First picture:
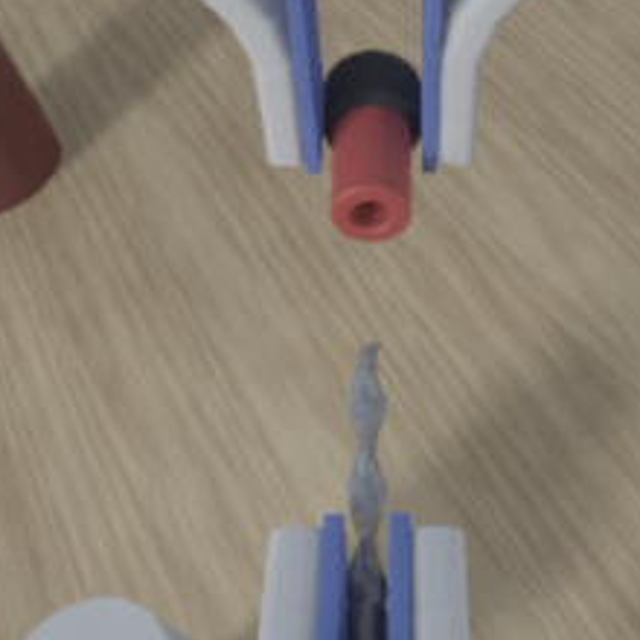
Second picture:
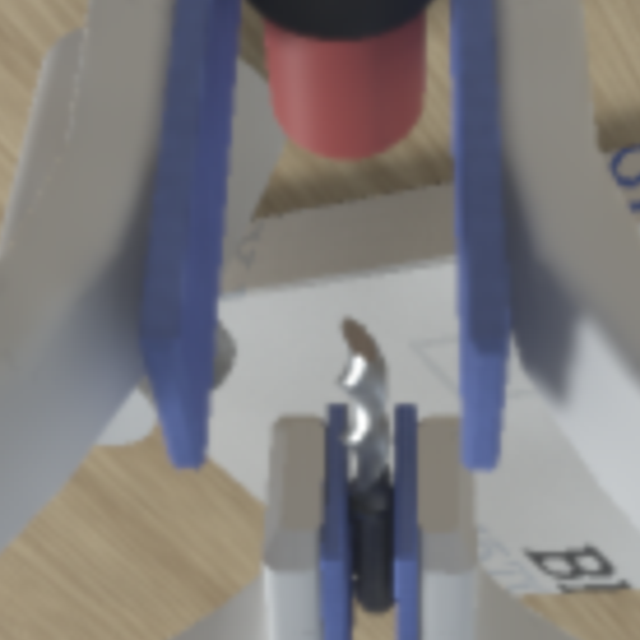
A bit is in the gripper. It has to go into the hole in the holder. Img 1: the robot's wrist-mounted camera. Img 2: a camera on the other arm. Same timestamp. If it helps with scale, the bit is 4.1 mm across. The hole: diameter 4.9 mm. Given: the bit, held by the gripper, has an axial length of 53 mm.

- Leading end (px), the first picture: [368, 351]
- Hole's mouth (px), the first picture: [370, 217]
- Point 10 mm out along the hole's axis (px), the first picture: [369, 281]
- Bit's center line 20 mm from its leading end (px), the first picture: [367, 520]
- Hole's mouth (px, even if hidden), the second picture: [348, 95]
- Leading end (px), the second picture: [358, 340]
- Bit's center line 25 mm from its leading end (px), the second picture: [368, 477]
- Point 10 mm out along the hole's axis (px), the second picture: [352, 176]
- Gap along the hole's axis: 24 mm
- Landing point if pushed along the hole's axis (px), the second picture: [350, 165]
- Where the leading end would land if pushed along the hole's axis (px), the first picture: [371, 187]
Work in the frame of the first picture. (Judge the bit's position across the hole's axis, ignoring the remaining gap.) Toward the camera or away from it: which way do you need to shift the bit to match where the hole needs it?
Away
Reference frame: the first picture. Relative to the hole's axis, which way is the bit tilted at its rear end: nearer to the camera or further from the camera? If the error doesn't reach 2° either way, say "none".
none
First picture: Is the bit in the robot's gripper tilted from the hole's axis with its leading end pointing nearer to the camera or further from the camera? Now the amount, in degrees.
0°
